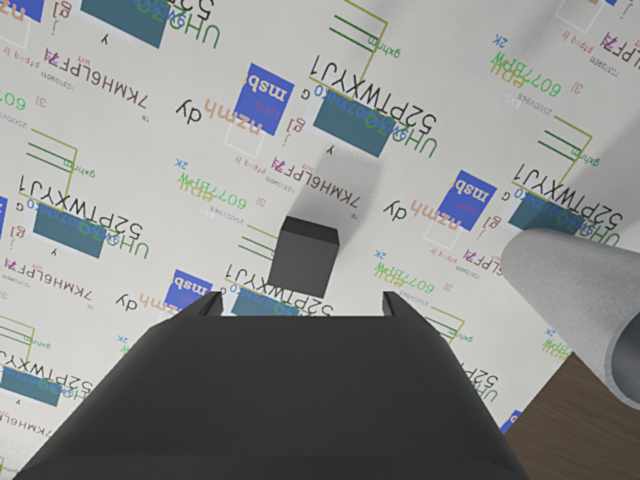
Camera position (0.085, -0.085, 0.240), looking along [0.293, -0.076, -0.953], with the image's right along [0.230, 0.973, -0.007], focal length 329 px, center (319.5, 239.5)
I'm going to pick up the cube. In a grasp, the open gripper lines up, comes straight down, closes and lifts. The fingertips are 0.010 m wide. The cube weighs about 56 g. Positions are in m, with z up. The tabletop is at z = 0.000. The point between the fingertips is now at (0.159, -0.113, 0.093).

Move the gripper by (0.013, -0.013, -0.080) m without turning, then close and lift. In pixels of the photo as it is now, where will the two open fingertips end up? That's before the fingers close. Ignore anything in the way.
(242, 267) and (349, 267)

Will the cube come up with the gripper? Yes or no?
Yes
